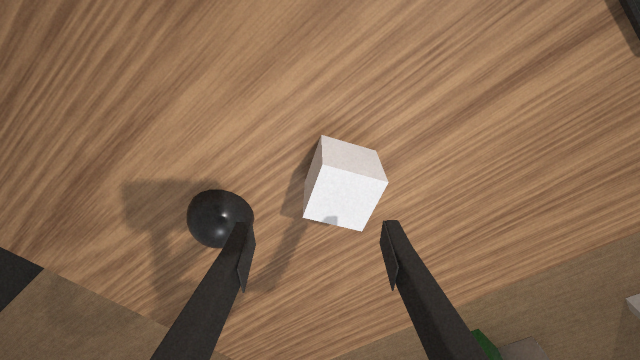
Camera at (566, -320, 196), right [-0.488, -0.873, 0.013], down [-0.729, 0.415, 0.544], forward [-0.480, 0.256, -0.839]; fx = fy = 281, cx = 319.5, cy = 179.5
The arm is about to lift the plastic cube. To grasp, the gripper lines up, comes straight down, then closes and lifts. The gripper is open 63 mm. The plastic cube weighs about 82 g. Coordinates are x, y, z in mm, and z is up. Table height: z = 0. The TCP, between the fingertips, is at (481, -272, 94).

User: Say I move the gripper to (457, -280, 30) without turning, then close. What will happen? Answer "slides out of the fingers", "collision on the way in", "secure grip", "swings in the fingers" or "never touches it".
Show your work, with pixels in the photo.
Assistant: Open fingertips: (298, 188) and (386, 187)
Their height above the table: 30 mm
Way in: clear.
The fingers overlap it by 15 mm from their tips.
Width at the pads: 51 mm
Once gripped, the pads press on it about 15° from head-on.
Weight: about 82 g
Center of mass: (341, 182), 0 mm horizontally from the middle of where it's gripped
The pads can hold that.
Answer: secure grip

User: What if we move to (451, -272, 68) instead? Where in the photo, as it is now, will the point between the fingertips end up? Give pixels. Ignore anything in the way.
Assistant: (341, 234)

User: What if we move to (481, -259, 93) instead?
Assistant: (295, 241)

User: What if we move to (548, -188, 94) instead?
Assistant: (85, 207)

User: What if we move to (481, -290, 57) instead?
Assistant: (342, 178)

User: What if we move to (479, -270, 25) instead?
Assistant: (316, 167)

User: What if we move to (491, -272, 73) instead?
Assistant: (308, 194)

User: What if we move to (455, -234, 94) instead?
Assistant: (282, 286)

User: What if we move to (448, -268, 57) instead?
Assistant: (335, 227)
